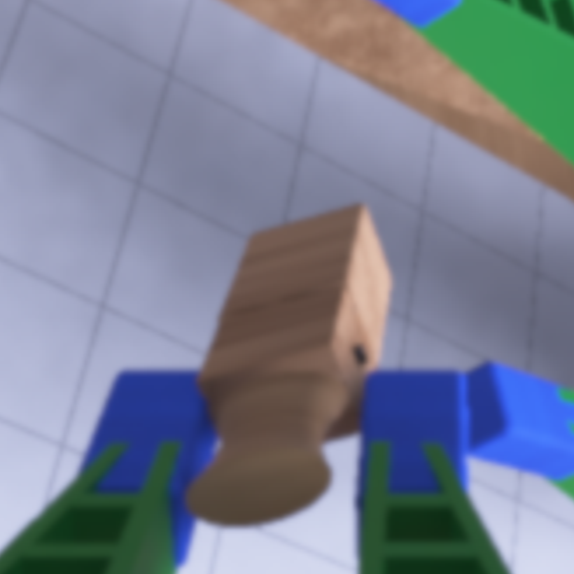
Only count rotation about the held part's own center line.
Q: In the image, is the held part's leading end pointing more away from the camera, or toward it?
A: away

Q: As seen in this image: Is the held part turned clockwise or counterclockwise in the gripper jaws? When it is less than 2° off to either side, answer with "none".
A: counterclockwise
